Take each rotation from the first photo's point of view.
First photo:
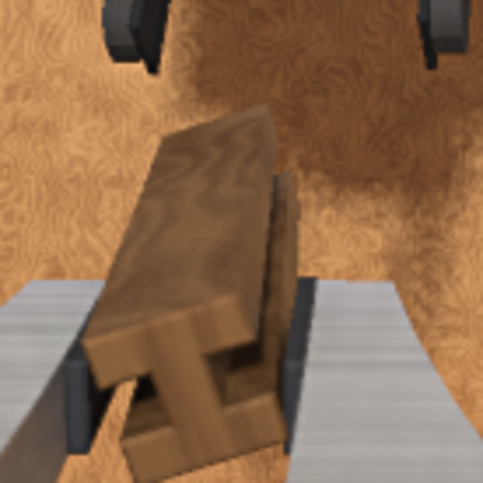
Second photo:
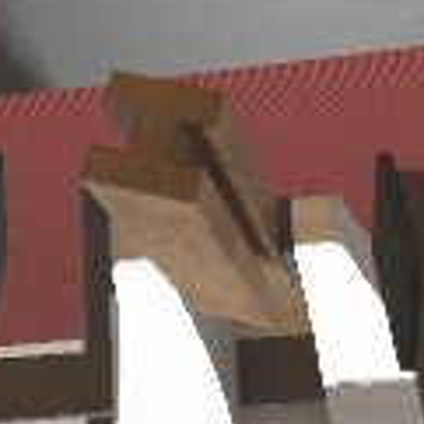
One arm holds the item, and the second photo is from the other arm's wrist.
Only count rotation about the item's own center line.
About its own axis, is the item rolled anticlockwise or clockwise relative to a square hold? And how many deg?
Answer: 18 degrees anticlockwise

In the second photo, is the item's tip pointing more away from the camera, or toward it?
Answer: Toward

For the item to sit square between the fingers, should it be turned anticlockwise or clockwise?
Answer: Clockwise
